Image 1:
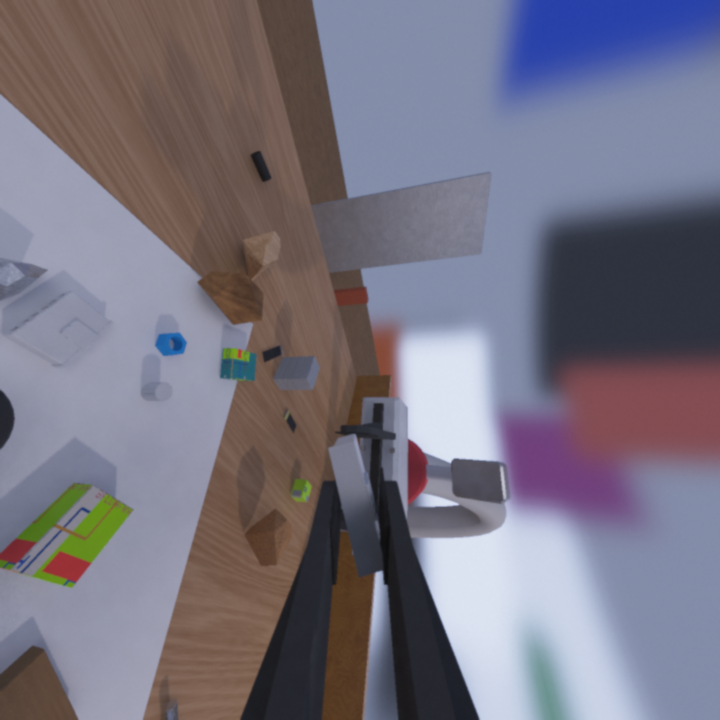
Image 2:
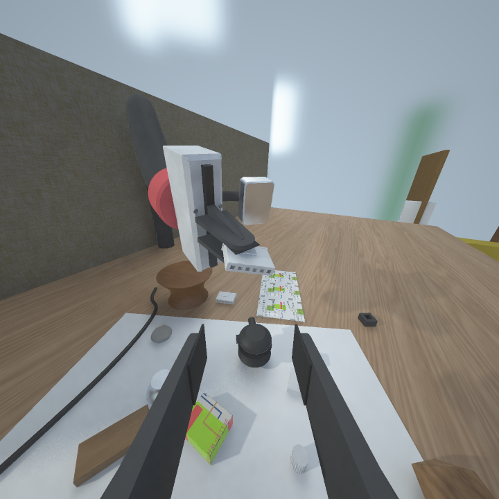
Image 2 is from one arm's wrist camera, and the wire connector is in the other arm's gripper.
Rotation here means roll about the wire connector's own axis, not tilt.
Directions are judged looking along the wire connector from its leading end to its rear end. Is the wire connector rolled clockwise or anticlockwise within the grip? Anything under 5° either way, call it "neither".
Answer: Clockwise
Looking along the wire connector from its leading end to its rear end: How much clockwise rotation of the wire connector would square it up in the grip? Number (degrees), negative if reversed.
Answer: -15
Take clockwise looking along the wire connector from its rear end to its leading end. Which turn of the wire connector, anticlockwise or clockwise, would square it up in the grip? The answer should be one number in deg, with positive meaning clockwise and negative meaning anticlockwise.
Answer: +15
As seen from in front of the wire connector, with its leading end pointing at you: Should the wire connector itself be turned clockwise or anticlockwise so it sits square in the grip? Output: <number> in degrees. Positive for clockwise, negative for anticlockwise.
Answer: -15
